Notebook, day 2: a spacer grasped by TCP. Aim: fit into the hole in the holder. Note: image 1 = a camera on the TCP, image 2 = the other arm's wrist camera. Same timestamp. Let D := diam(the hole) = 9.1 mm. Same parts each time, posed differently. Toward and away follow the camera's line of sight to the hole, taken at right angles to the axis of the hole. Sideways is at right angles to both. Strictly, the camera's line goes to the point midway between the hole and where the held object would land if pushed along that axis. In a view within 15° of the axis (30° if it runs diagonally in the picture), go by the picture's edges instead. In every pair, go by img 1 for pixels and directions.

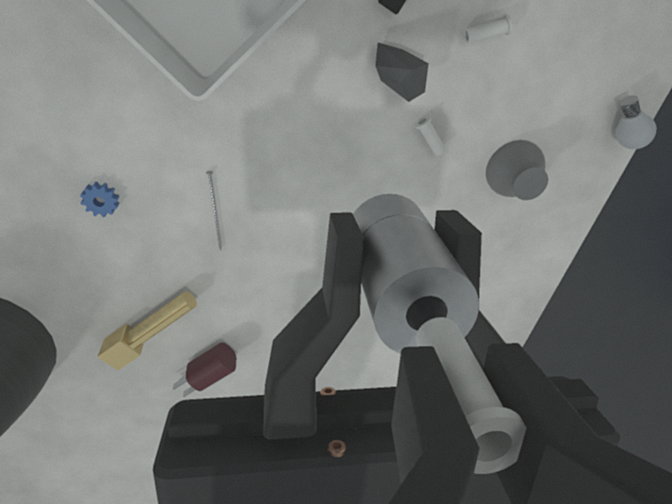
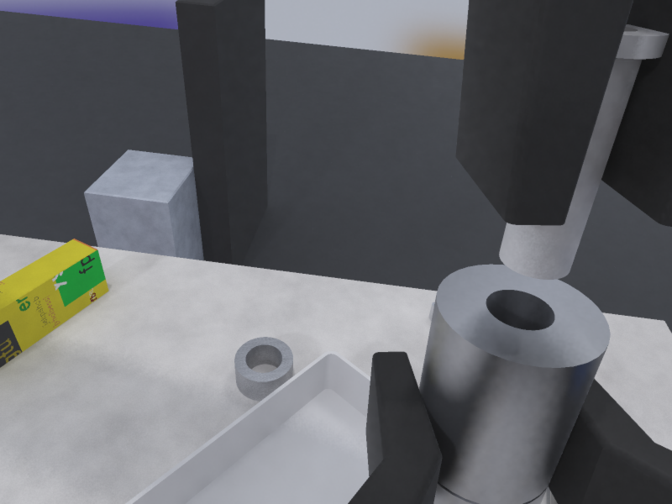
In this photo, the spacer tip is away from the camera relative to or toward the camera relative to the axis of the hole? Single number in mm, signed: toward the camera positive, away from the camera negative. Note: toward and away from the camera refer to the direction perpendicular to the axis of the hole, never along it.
0
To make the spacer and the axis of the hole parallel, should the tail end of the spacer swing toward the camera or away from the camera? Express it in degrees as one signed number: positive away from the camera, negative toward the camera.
0
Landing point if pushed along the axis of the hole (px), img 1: (426, 314)
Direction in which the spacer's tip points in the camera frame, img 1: [-0.11, -0.45, 0.89]

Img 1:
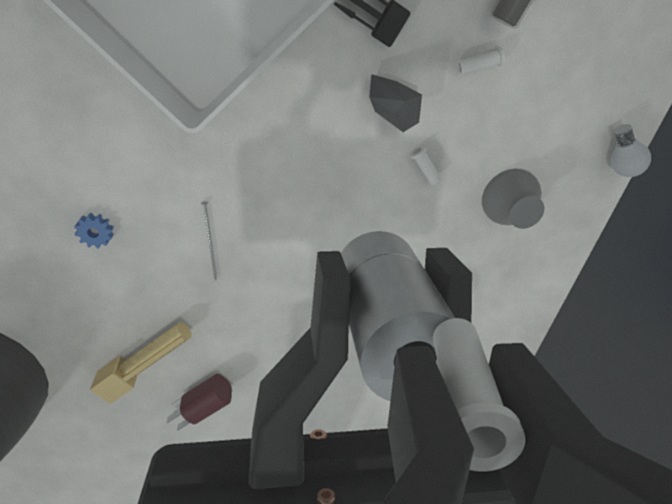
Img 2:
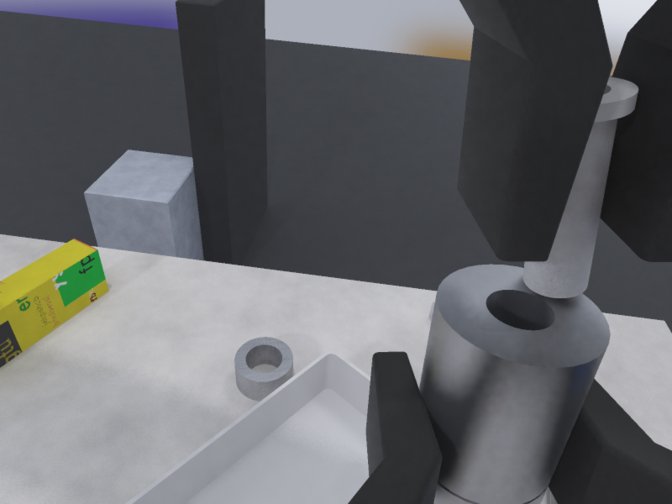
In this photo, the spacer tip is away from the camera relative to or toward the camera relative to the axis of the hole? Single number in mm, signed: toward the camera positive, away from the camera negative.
2
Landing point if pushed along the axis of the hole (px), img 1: (453, 334)
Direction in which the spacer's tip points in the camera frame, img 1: [0.06, -0.42, 0.91]

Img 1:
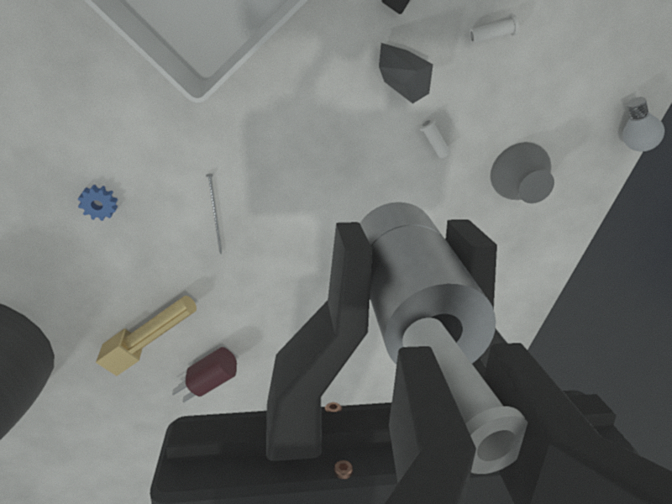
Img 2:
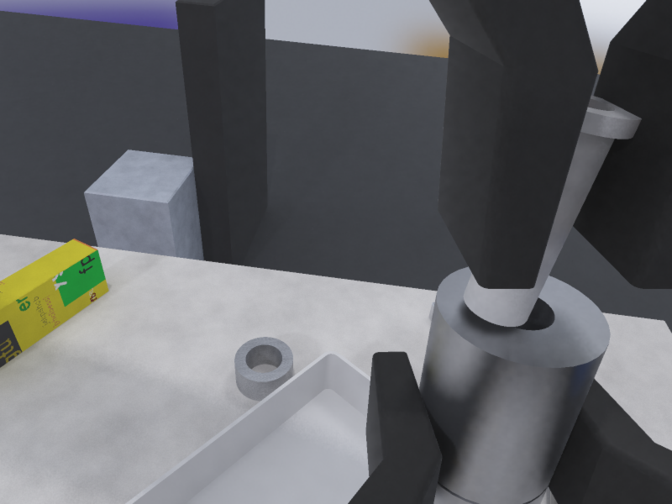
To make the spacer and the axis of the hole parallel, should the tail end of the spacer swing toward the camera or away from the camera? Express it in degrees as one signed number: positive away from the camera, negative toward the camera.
-4
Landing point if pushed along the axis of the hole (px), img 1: (422, 334)
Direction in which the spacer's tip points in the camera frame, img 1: [-0.25, -0.45, 0.86]
